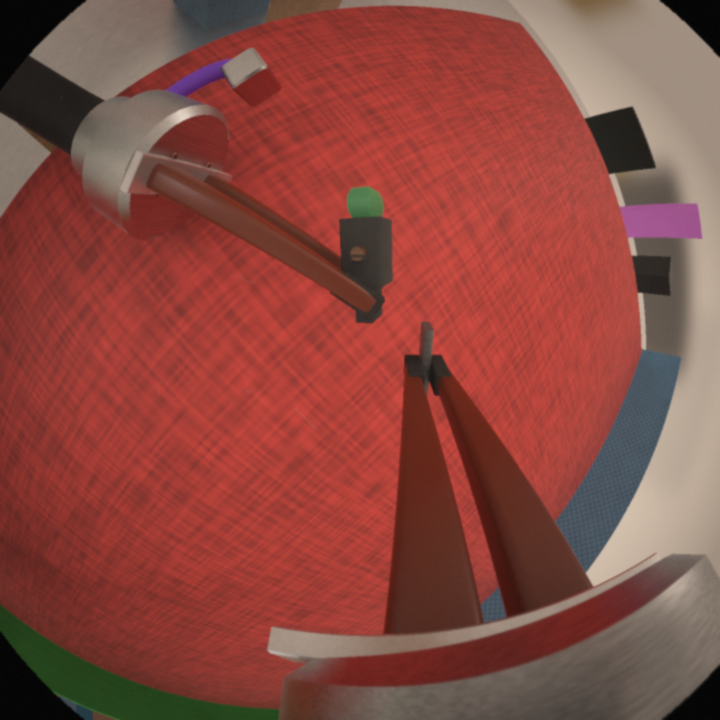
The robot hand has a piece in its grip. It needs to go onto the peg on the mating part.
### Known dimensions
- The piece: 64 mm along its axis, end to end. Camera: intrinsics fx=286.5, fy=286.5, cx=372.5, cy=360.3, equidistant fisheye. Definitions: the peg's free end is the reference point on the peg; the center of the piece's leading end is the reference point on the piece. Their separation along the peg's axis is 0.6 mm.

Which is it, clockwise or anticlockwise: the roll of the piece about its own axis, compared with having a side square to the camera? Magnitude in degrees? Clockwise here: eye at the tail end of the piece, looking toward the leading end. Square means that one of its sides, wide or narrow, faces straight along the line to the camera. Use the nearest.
17 deg clockwise

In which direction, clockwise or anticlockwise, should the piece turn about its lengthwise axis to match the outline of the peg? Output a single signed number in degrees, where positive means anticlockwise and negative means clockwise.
+16

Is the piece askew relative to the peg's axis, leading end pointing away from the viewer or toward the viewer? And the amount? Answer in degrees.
2 deg toward

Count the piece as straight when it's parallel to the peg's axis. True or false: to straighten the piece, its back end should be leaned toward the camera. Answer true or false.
true

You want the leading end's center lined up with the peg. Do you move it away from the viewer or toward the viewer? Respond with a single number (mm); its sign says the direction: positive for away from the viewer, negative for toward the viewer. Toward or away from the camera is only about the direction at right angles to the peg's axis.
-7

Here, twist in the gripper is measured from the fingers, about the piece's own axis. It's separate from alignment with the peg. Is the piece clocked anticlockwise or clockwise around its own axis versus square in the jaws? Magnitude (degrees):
16 deg clockwise
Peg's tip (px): (427, 325)
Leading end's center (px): (369, 318)
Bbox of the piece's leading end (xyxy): [355, 313, 382, 323]
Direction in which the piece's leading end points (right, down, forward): [0.03, 0.92, 0.40]
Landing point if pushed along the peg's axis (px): (369, 319)
